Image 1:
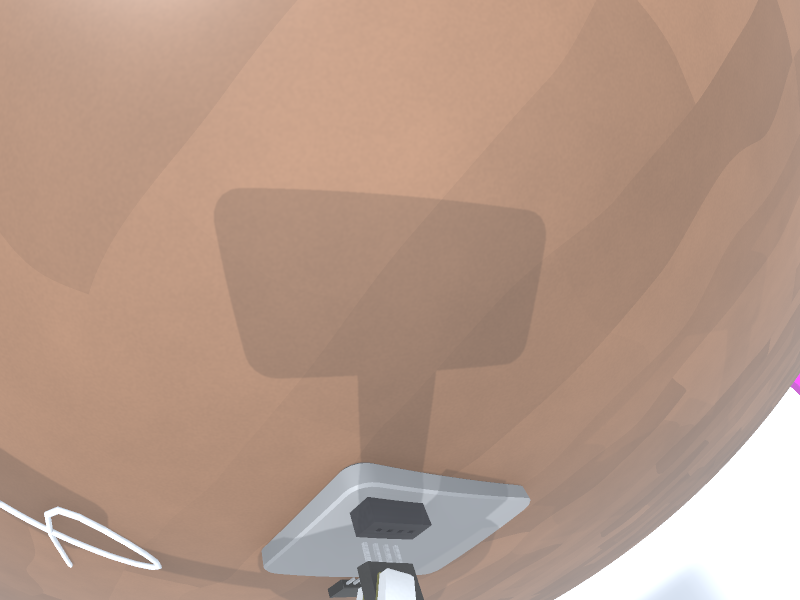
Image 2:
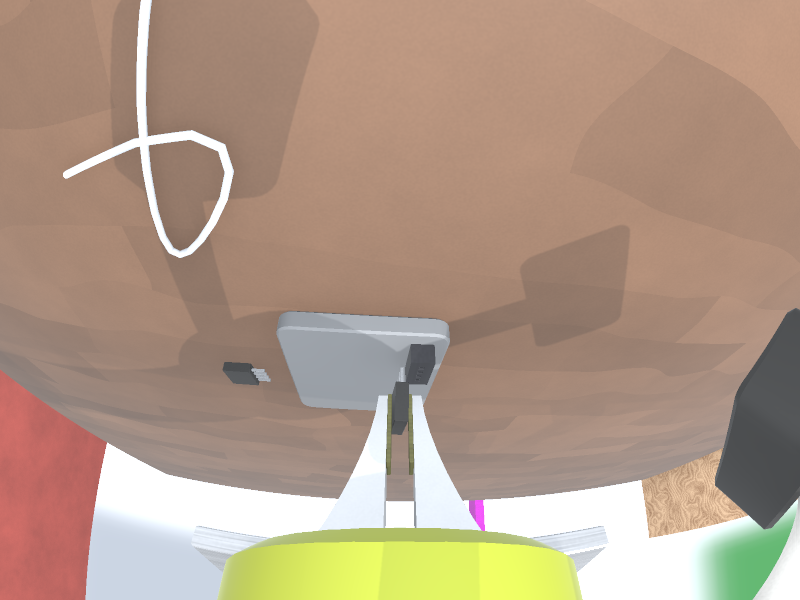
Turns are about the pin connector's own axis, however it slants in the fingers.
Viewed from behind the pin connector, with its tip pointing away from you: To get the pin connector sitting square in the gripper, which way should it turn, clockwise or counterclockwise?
Counterclockwise
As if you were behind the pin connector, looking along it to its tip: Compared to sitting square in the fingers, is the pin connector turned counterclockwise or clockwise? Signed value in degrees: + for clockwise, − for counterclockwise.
7
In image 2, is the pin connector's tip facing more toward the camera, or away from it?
Away
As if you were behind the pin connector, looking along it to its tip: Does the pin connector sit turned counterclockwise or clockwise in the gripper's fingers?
Clockwise
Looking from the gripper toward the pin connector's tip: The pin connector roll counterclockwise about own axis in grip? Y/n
No
